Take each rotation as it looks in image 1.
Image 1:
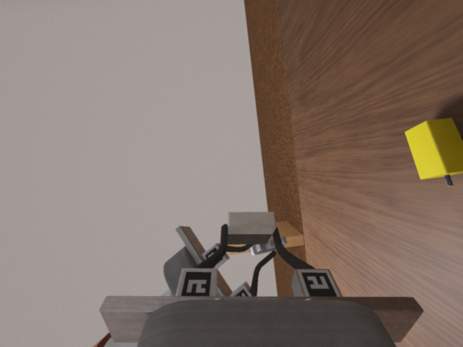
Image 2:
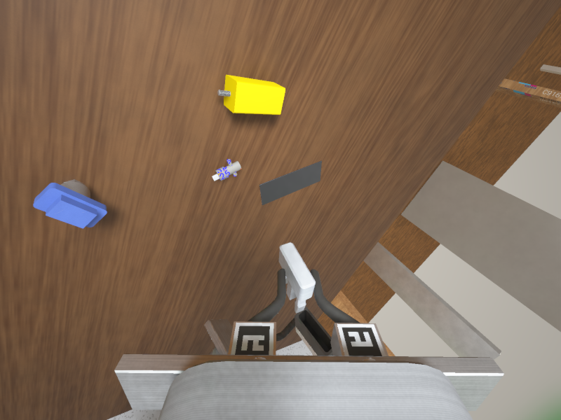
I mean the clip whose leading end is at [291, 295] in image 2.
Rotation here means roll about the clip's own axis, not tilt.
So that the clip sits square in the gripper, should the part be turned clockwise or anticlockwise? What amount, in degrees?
24° anticlockwise

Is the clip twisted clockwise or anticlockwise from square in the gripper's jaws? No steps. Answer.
Clockwise
